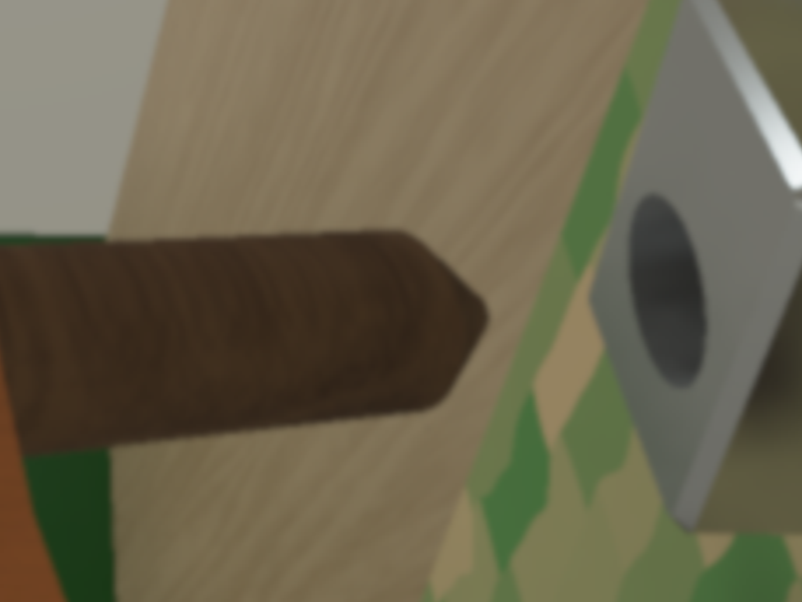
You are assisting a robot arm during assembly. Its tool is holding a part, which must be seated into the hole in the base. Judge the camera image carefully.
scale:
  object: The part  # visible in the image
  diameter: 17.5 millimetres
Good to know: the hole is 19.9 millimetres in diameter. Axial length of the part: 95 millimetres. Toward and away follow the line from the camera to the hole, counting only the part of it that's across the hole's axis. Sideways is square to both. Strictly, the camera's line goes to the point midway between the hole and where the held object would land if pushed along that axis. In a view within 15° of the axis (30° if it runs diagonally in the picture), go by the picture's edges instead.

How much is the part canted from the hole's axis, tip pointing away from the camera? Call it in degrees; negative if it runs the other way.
28.2
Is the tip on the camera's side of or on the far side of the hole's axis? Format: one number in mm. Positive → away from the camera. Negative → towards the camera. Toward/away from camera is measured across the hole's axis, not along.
-4
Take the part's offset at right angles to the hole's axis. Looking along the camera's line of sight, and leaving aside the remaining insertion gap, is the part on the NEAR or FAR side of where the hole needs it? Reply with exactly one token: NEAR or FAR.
NEAR
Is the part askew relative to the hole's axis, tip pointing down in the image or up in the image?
up
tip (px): [475, 313]
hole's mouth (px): [665, 288]
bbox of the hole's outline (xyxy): [628, 193, 706, 389]
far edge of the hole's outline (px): [630, 289]
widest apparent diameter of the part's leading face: 42 px
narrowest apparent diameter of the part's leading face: 27 px
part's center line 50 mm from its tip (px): [82, 343]
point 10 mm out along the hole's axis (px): [574, 287]
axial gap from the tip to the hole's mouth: 22 mm
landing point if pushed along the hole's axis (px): [684, 316]
